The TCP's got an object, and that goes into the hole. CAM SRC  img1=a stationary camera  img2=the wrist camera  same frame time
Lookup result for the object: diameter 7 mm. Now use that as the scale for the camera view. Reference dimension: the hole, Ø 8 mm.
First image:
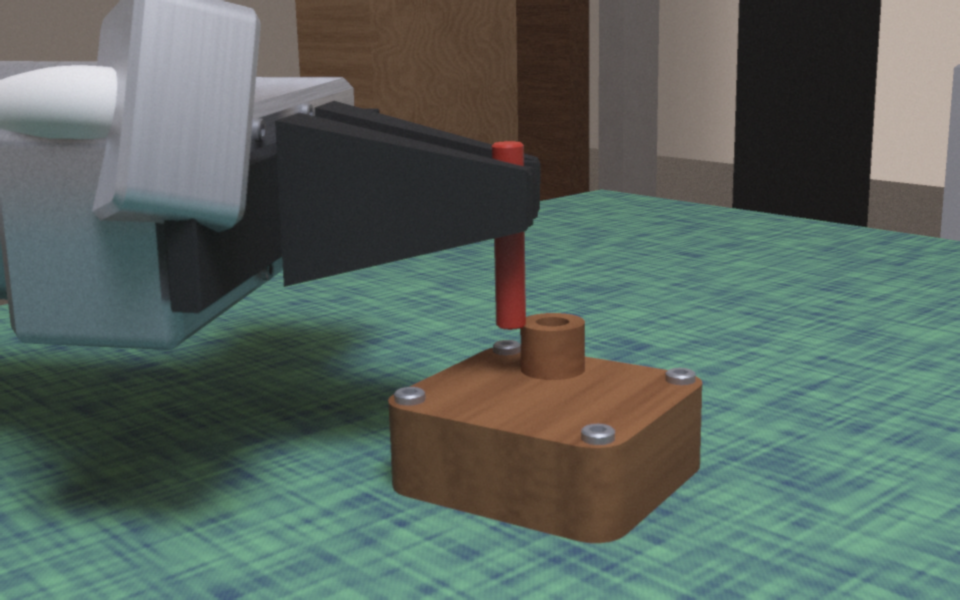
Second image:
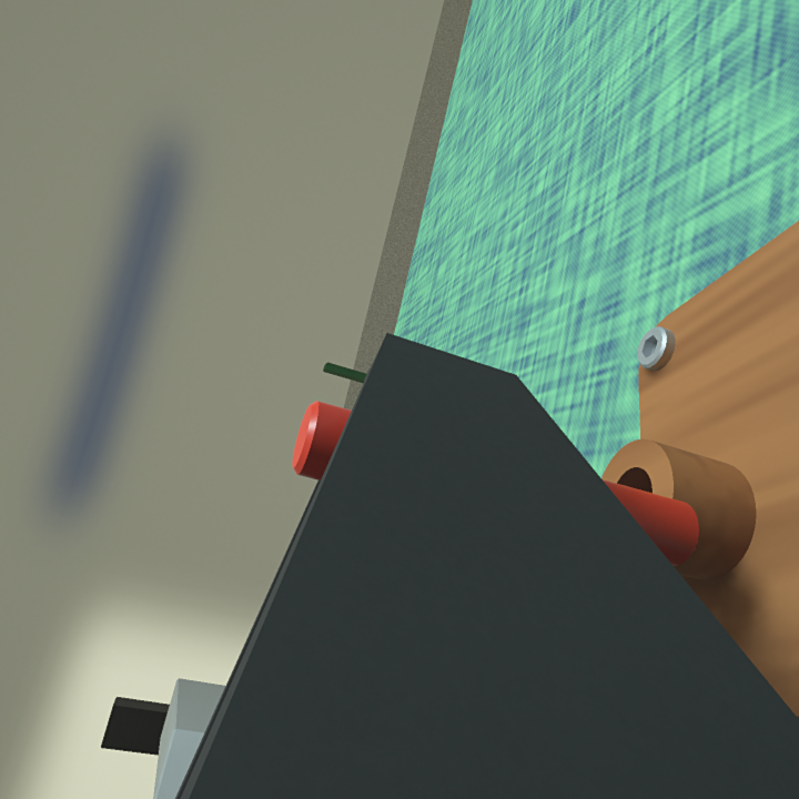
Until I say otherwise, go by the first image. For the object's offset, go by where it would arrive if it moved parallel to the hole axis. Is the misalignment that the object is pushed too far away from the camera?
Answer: No

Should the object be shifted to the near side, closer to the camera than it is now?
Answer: No
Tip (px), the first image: (511, 326)
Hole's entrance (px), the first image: (552, 321)
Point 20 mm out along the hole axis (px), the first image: (551, 238)
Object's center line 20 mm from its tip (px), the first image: (509, 241)
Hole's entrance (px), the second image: (631, 498)
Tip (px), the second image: (679, 534)
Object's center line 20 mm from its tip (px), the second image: (516, 491)
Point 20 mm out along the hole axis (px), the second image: (485, 458)
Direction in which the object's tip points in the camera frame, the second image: [0.93, 0.27, 0.26]
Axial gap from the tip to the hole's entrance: 0.2 mm
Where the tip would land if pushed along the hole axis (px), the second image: (680, 534)
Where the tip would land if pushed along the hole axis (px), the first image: (511, 326)
